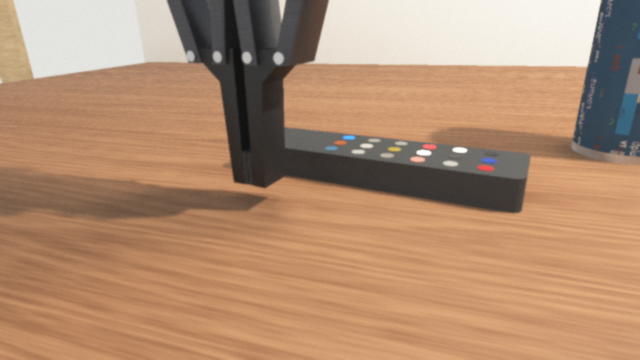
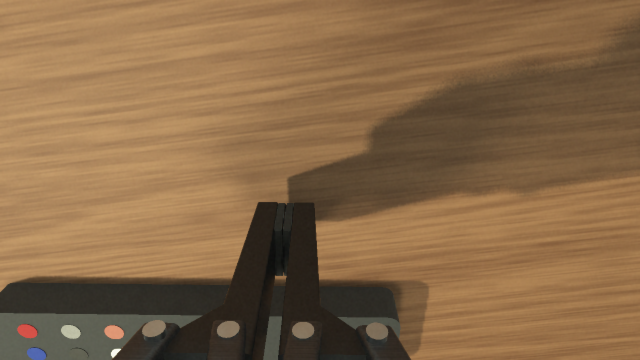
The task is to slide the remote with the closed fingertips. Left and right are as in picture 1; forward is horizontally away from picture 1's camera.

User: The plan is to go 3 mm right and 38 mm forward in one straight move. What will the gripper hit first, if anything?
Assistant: The remote
